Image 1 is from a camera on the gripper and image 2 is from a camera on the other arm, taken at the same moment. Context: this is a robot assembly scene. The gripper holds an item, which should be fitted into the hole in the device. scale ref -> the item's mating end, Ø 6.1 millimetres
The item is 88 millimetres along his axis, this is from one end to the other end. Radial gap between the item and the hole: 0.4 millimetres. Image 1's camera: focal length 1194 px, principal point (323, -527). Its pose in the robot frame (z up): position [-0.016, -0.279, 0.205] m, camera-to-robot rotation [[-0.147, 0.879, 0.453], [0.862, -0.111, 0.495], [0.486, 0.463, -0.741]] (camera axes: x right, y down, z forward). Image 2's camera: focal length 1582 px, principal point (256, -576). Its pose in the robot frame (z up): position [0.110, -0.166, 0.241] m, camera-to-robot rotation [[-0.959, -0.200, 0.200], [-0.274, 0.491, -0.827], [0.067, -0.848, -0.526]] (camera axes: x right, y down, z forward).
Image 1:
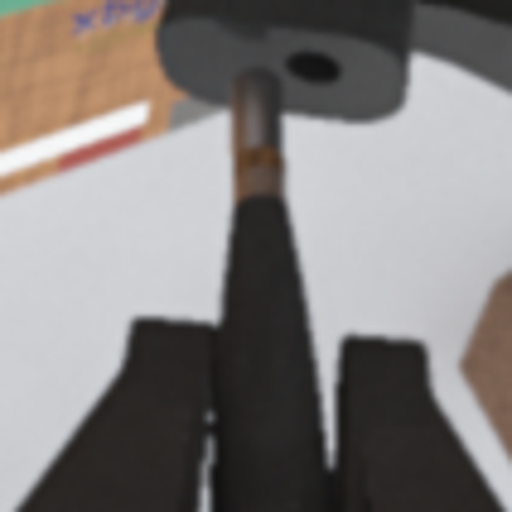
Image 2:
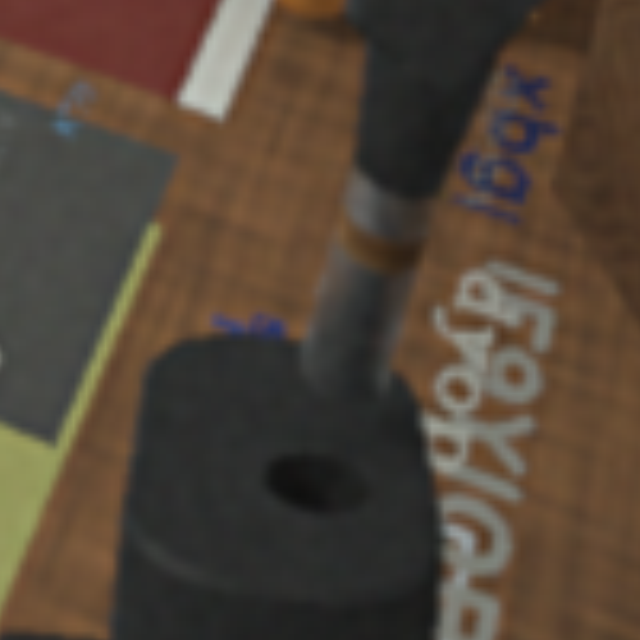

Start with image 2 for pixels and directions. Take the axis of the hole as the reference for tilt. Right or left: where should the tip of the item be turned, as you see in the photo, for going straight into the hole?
right
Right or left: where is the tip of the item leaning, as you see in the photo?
left
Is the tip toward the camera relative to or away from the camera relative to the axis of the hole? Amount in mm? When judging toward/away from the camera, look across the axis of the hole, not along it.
away, 6 mm
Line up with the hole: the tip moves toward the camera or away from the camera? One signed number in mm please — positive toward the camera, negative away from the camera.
6
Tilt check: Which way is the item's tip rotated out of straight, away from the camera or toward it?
The tip is rotated 13° away from the camera.
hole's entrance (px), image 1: (313, 68)
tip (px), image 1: (255, 84)
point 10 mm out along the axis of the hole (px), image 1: (299, 151)
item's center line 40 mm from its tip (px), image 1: (270, 484)
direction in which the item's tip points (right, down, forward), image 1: [-0.08, -0.41, 0.91]
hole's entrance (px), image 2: (316, 482)
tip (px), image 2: (342, 374)
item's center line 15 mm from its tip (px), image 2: (396, 176)
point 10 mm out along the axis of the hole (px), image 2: (331, 318)
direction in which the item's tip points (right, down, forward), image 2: [-0.23, 0.96, 0.14]
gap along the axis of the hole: 4 mm
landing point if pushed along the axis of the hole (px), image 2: (337, 433)
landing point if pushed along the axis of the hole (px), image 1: (262, 54)
